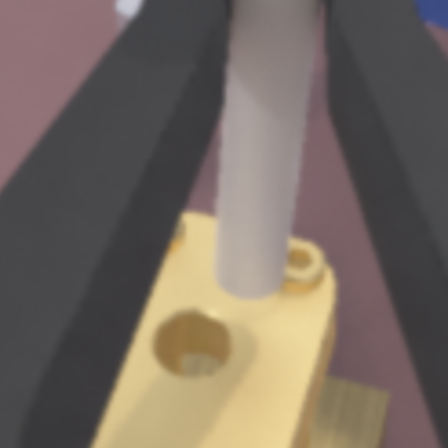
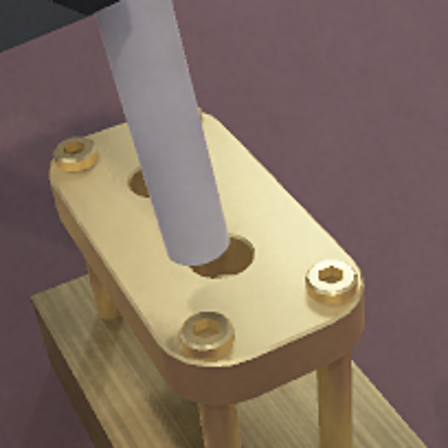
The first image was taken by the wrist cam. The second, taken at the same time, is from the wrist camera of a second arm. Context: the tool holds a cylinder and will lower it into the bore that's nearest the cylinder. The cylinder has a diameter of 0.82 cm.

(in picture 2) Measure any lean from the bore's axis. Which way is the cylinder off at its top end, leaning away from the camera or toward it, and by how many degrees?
Away from the camera, 2°

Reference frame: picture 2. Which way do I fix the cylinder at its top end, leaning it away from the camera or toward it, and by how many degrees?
Toward the camera, 2°

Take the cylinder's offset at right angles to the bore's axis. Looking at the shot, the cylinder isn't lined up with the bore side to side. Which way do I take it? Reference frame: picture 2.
Right

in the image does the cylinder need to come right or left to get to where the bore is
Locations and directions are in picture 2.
right

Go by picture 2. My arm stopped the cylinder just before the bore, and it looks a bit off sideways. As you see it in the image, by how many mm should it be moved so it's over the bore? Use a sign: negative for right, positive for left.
-2.7 mm

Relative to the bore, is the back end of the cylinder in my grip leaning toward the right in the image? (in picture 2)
No

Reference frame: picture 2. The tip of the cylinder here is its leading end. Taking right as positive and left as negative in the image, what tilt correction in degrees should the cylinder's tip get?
-6°

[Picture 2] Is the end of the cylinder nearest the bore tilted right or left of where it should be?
right

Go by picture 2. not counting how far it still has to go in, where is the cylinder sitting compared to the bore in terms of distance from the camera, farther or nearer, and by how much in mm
nearer, 6.6 mm

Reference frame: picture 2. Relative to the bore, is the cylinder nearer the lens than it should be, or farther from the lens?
Nearer

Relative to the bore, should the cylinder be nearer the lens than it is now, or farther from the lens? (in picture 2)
Farther
